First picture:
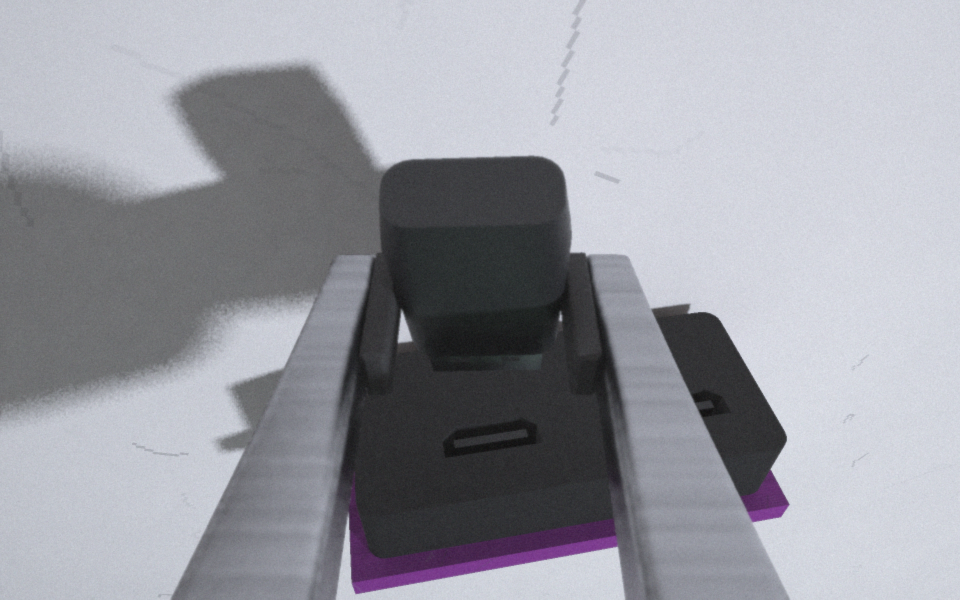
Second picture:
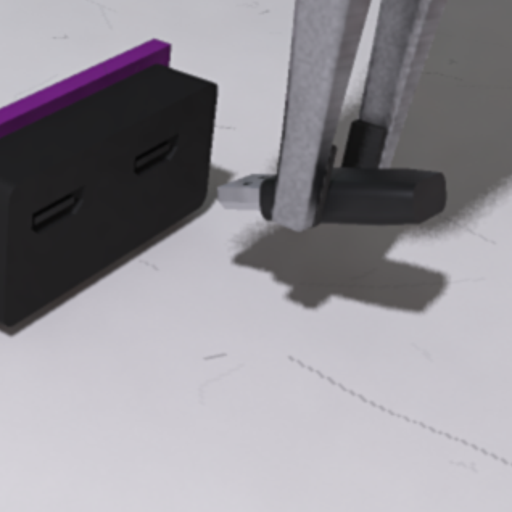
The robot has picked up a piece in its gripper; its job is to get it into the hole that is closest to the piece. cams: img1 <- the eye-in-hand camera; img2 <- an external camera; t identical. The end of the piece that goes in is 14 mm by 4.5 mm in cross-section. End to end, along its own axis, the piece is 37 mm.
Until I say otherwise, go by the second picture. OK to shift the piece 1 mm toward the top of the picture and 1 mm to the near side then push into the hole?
No. Swing the piece's tail end 17.4 deg toward the bottom of the picture and 4.3 deg to the far side, pivoting on its tip. Roll it 10.2 deg counterclockwise, as seen from its tail end. Then make that move, and slide it straight in.
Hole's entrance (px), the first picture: (490, 435)
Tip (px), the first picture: (486, 355)
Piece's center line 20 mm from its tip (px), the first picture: (480, 285)
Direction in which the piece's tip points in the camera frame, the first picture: [0.04, 0.45, 0.89]
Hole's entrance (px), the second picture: (156, 156)
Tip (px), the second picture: (235, 192)
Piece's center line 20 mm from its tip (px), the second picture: (336, 195)
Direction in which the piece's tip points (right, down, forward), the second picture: [-0.80, 0.00, 0.59]
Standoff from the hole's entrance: 18 mm
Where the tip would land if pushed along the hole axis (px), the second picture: (157, 161)
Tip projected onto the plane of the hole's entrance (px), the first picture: (486, 429)
